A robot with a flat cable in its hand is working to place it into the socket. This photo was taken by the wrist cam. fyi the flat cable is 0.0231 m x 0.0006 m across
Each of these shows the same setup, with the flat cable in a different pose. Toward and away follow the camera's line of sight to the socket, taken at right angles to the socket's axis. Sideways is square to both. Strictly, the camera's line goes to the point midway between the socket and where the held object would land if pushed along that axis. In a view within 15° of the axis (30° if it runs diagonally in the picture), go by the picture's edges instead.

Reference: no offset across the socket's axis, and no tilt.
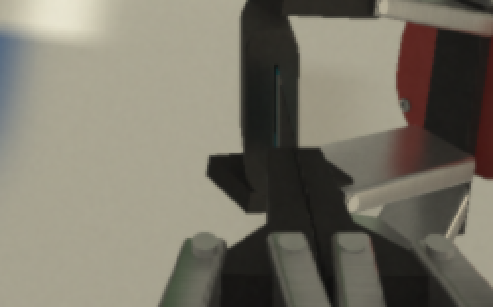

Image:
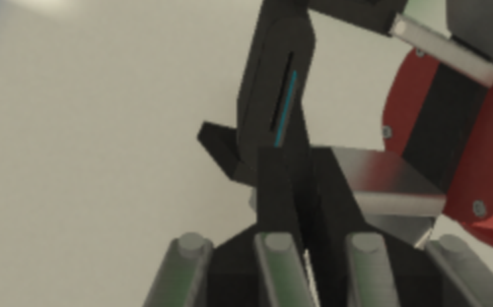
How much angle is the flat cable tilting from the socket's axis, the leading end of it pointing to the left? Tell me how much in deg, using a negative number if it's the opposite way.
0
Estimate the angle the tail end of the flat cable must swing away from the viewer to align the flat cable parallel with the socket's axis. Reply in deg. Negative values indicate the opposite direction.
0

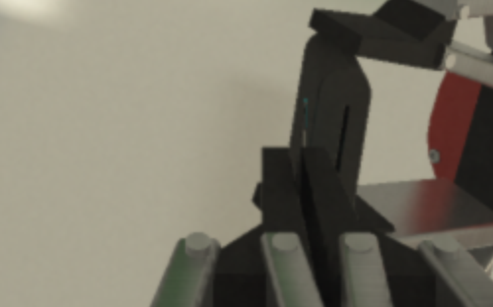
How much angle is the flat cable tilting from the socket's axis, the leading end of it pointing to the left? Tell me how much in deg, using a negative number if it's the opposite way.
-5
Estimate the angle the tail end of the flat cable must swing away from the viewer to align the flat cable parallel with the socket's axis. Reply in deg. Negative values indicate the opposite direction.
16

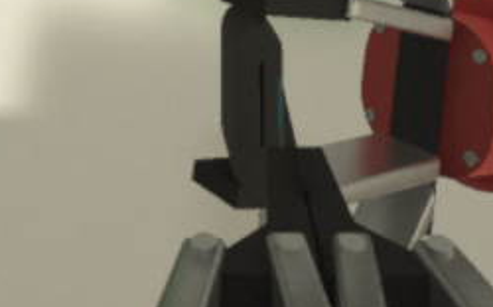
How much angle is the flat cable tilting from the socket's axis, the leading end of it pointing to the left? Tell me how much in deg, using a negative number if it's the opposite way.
-6

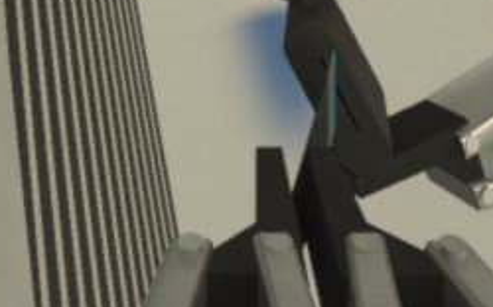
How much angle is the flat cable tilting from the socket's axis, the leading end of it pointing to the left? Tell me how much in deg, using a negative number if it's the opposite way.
-11
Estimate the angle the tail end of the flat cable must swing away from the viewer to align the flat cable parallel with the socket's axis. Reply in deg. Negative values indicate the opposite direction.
-6

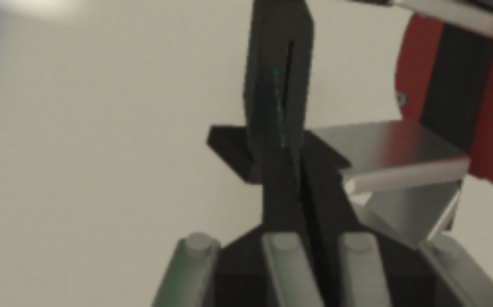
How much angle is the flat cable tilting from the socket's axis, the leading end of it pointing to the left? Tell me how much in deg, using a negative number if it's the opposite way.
-1
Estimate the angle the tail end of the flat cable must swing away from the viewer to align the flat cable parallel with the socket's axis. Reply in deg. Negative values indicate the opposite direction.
1

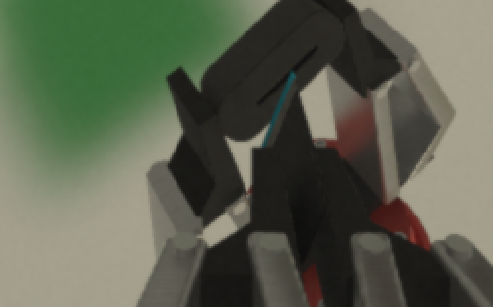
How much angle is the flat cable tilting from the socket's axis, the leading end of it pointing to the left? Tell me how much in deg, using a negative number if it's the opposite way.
-10
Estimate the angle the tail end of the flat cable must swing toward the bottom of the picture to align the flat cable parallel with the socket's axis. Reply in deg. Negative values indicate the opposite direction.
-8

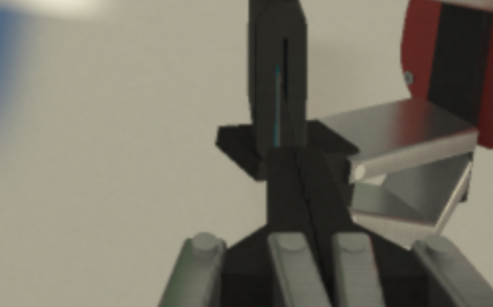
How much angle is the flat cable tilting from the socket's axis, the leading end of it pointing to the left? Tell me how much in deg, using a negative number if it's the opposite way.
0
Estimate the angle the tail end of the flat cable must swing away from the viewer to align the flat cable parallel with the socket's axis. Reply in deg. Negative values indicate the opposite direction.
0
